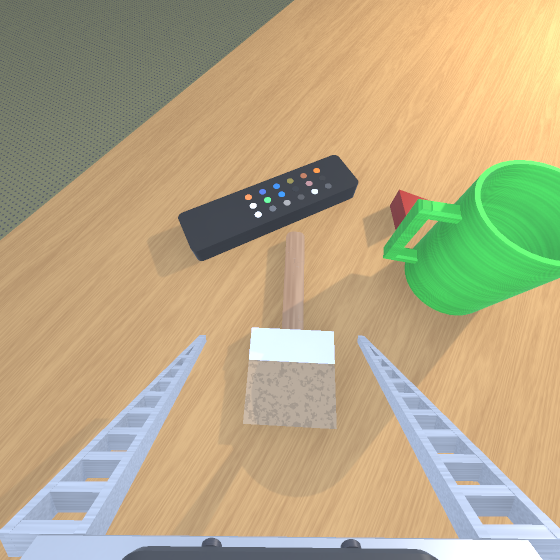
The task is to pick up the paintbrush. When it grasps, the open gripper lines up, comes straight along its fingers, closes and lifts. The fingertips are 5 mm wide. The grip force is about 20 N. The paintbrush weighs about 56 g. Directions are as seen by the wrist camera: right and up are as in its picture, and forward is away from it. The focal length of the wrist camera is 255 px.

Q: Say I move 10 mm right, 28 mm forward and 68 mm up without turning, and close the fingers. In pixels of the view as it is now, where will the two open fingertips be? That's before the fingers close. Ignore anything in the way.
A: [228, 246] and [358, 247]

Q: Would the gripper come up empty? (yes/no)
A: yes

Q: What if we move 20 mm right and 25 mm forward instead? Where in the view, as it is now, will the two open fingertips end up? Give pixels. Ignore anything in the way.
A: [239, 331] and [372, 331]
